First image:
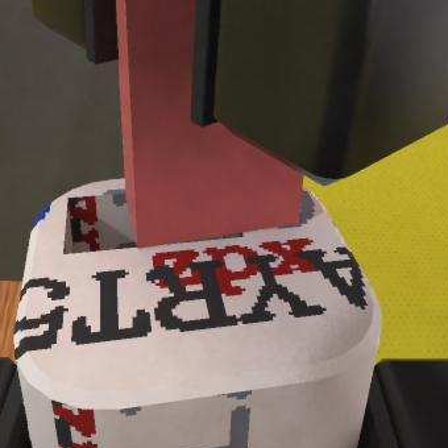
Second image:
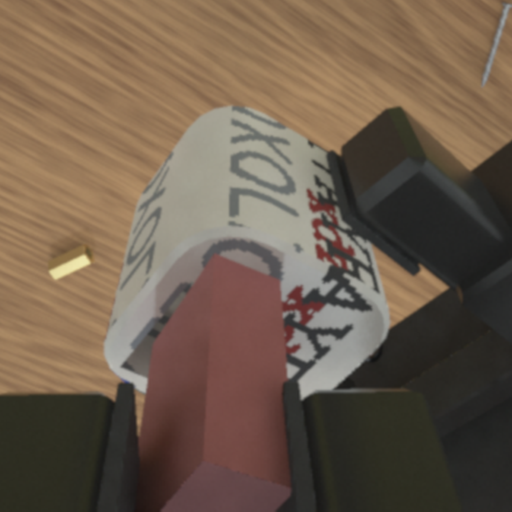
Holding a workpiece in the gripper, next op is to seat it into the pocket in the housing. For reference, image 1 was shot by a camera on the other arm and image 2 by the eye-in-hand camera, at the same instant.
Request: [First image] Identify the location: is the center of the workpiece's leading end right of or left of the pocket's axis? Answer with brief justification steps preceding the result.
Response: Leading end at (210, 211), pocket at (152, 216)
Gap along the axis ≈ 0.1 mm
Pushed straight in, it lands at (210, 212)
Its miss has a component of 57.7 px right
Scale that way ≈ 9.19 px/mm
Offset = 57.7 / 9.19 = 6.3 mm
Answer: right
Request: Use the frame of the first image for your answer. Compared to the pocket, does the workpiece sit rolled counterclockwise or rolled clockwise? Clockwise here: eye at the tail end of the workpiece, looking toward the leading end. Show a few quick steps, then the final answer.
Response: Across its leading end, its midline runs from (131, 222) to (283, 200)
Matched to the pocket, that would run from (130, 218) to (285, 204)
So it's rolled about 5° counterclockwise
Answer: counterclockwise
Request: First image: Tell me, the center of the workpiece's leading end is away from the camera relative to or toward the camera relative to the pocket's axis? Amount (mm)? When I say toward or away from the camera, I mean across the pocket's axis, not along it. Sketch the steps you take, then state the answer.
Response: The first image: leading end at (210, 211), pocket at (152, 216)
The second image: leading end at (214, 312), pocket at (187, 341)
Let g be the gap along the axis, d the offset away from the first image's camera, and s the offset to the right in the first image
s ≈ 6.3 mm
In the first image it looks 0.2 mm out along the axis: 0.81 g + 0.59 d - 0.04 s = 0.2
In the second image it looks -3.6 mm out along the axis: 0.75 g - 0.37 d - 0.55 s = -3.6
Solving: g = 0.1 mm, d = 0.6 mm
Answer: away, 0.6 mm
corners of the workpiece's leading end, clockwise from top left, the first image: (125, 199), (270, 180), (298, 223), (137, 248)
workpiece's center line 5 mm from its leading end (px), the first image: (210, 172)
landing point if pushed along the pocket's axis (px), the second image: (214, 312)
